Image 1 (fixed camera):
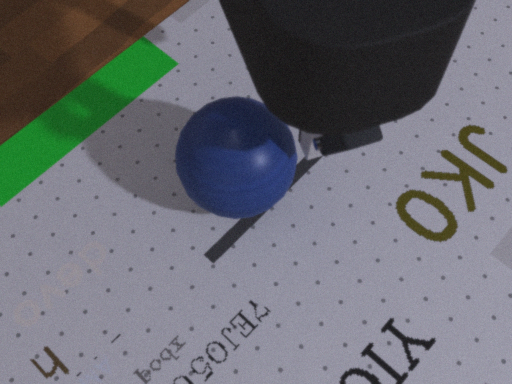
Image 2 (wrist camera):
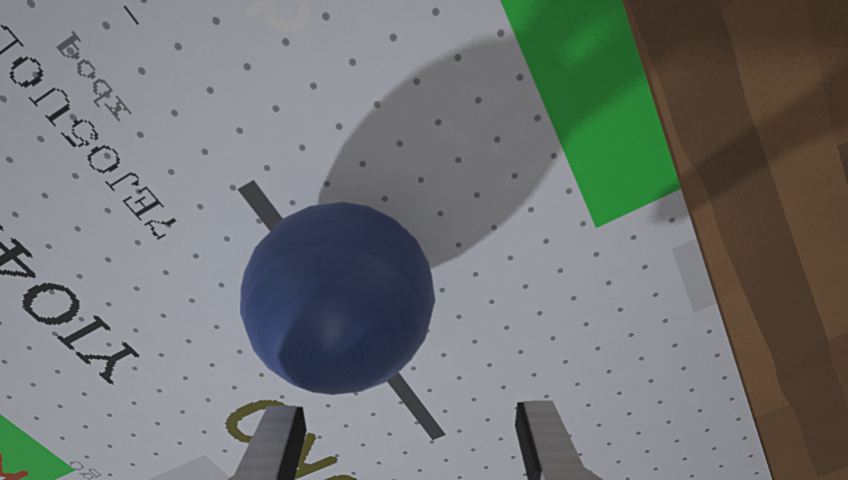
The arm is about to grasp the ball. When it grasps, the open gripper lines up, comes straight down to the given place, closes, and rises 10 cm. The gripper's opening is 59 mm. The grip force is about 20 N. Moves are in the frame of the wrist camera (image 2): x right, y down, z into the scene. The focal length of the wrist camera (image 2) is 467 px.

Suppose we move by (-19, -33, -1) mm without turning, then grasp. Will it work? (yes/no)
yes

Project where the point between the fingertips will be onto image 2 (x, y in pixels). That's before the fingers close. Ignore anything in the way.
(342, 299)
